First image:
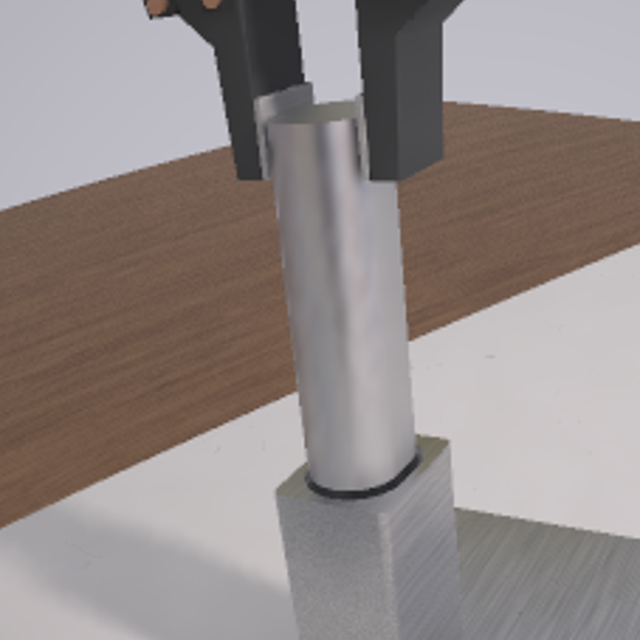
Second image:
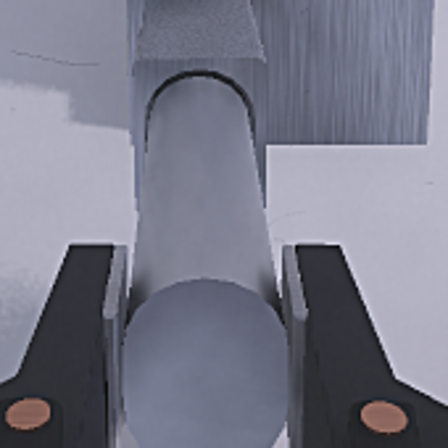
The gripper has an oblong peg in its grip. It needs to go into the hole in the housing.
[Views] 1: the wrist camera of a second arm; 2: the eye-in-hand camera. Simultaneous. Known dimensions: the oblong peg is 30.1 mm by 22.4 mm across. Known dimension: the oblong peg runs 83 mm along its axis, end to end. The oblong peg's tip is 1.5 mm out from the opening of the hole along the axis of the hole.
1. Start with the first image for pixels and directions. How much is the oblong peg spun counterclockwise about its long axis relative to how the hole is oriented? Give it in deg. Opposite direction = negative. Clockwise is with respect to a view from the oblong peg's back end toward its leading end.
0

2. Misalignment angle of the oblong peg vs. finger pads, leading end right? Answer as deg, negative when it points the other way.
-1

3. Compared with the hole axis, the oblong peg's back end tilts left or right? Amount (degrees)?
0 degrees
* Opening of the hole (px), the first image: (364, 465)
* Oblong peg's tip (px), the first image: (363, 459)
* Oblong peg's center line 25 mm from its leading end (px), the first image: (353, 363)
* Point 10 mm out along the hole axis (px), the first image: (360, 428)
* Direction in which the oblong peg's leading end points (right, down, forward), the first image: [0.05, 0.88, 0.47]
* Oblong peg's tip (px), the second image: (199, 140)
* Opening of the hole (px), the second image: (200, 138)
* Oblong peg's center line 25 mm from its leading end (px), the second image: (200, 189)
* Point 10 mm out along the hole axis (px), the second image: (200, 156)
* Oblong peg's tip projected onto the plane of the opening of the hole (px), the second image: (199, 137)
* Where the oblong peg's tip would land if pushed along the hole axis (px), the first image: (364, 465)
